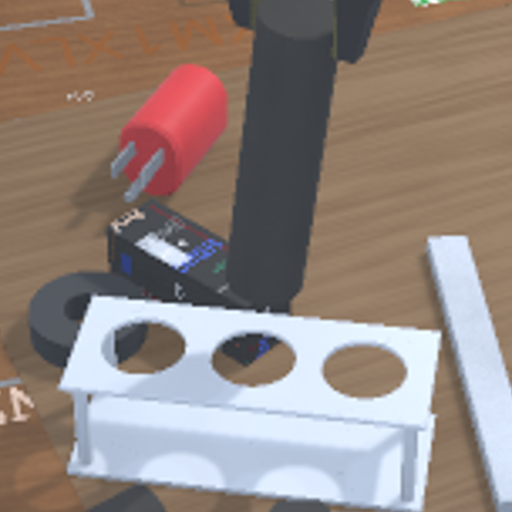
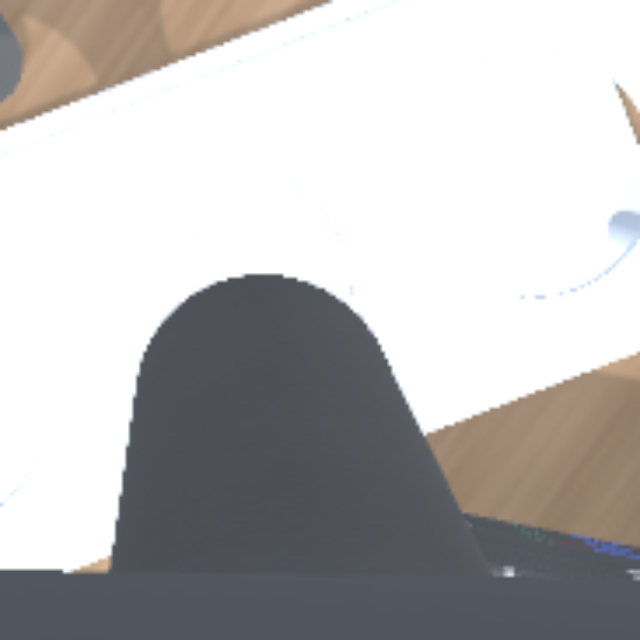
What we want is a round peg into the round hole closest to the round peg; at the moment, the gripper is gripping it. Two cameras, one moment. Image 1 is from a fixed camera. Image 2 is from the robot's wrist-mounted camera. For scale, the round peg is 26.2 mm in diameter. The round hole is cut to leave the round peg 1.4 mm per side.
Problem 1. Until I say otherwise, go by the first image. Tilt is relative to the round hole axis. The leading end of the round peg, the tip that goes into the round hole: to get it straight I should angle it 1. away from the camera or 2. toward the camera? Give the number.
2
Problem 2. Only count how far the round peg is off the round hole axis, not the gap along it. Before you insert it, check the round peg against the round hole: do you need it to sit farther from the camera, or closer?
Closer
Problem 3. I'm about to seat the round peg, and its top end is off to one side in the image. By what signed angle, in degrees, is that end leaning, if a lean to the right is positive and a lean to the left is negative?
6°
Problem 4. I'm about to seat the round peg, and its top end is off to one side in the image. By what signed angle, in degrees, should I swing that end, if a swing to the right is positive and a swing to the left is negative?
-6°
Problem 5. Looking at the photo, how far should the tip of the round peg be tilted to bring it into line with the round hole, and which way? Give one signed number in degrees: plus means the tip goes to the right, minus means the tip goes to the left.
6°
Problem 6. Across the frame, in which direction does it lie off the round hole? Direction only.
right
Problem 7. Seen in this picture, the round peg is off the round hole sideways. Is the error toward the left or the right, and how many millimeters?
Toward the right, 4 mm
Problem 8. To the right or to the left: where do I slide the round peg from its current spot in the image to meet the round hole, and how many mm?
To the left, 4 mm
